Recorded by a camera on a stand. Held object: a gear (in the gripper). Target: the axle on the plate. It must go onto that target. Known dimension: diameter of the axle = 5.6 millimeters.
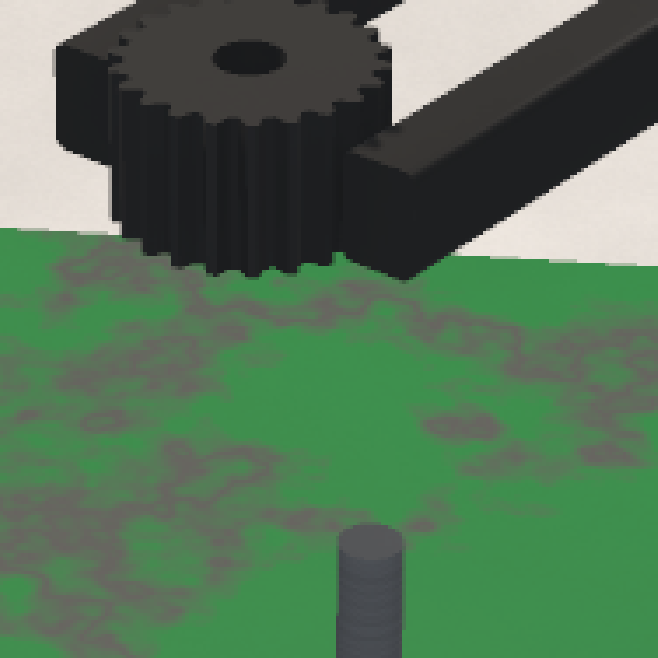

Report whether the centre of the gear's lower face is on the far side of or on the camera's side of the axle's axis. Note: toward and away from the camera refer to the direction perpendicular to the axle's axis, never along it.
far side
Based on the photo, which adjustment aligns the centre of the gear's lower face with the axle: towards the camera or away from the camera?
towards
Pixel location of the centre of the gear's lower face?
[250, 207]
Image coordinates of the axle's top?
[371, 541]
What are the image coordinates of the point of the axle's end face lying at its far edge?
[370, 523]
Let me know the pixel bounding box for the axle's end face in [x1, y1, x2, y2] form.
[337, 523, 404, 559]
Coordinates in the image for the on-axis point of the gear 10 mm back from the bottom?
[249, 99]
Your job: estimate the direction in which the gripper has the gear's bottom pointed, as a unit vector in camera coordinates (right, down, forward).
[0.04, 0.87, 0.50]
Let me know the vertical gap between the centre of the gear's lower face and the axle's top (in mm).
29 mm
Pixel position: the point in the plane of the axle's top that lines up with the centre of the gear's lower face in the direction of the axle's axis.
[250, 503]
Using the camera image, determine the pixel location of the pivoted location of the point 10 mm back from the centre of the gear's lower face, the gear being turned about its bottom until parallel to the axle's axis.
[249, 99]
